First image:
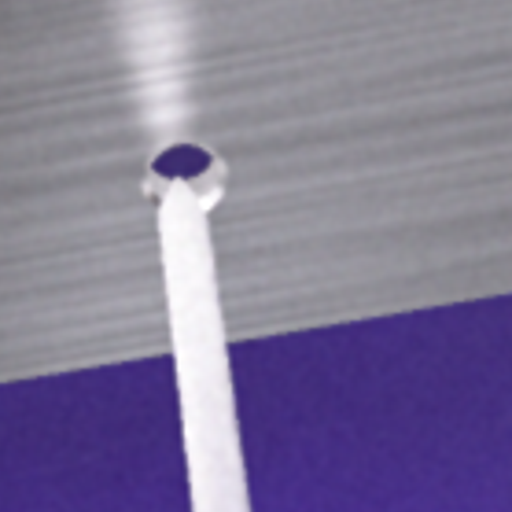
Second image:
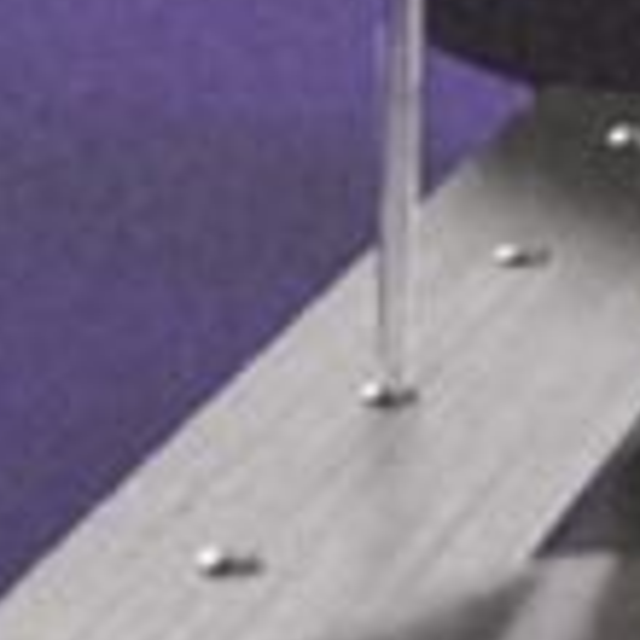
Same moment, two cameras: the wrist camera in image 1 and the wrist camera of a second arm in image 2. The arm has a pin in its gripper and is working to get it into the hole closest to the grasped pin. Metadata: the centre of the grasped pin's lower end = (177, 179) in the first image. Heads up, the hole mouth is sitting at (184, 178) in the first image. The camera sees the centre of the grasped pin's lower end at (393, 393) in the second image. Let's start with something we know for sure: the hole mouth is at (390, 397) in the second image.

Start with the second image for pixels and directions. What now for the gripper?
It's lined up and straight, so guide it straight in.
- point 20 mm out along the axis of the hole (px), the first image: (217, 416)
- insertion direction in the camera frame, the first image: [0.00, -0.54, 0.84]
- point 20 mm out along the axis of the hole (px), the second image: (395, 114)
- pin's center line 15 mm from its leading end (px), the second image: (397, 182)
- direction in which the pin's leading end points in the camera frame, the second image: [-0.07, 0.91, 0.40]
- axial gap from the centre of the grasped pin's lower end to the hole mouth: 0.2 mm
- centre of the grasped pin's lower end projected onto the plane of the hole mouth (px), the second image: (393, 395)
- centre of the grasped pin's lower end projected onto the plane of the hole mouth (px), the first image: (177, 177)
